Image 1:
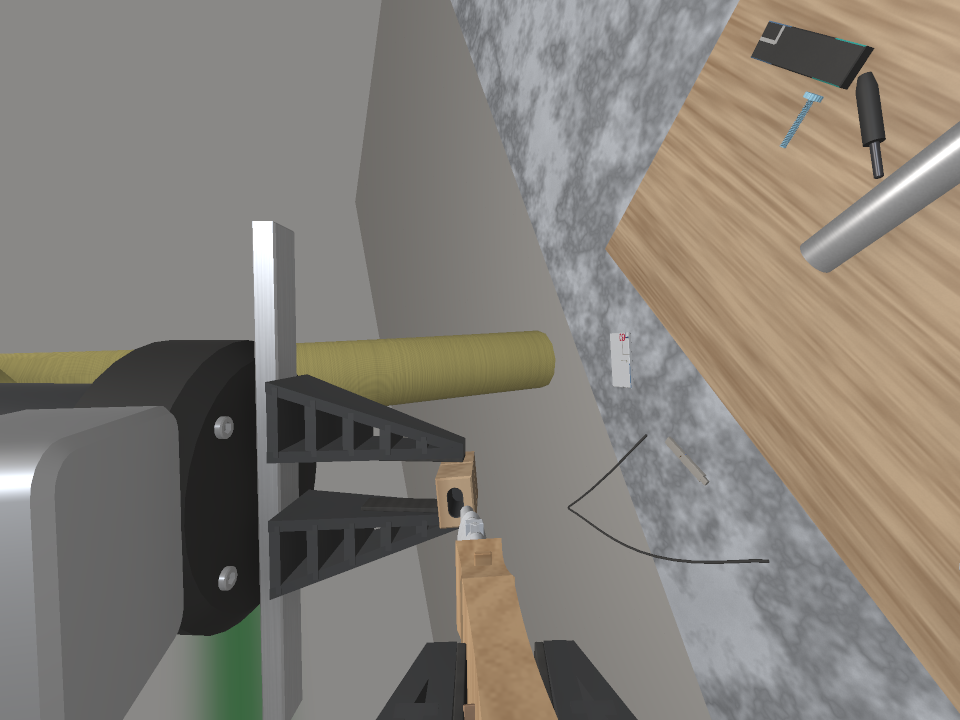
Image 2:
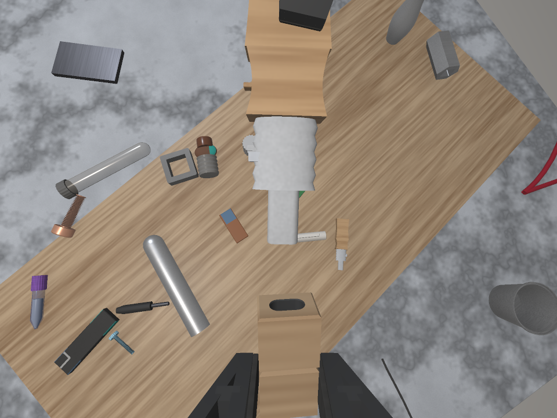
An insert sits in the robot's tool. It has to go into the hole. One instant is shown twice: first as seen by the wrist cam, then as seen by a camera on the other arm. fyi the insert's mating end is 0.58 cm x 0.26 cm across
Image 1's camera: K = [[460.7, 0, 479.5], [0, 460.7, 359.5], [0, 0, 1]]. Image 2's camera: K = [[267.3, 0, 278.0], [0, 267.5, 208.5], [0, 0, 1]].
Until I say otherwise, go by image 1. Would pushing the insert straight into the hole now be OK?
Not yet. Swing the insert's tail end 7° to the left, pivoting on its tip. Roll it 4° anticlockwise, as seen from its tail end. Move the insert 0.3 cm to the left and 0.1 cm further from the camera. Then push it straight in.
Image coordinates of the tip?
[466, 519]
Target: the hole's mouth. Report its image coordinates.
[455, 502]
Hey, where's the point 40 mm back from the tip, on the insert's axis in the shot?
[495, 668]
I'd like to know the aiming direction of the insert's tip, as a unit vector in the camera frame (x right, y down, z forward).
[-0.11, -0.08, 0.99]
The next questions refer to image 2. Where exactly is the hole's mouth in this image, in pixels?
[287, 304]
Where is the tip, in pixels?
[282, 242]
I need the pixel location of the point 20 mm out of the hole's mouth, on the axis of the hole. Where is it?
[287, 203]
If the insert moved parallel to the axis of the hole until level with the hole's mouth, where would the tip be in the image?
[282, 295]
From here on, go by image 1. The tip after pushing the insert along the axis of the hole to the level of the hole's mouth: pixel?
[469, 499]
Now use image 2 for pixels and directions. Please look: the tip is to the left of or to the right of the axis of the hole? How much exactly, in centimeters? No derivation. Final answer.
Left, 0.1 cm
